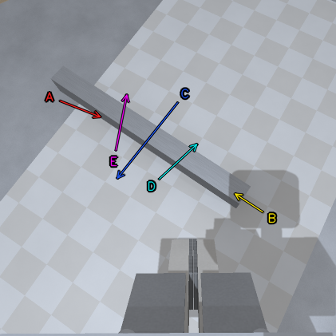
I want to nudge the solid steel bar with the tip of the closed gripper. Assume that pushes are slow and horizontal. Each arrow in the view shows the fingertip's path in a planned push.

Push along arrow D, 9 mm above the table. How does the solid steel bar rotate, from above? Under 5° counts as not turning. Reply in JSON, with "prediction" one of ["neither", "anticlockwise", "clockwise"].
{"prediction": "anticlockwise"}
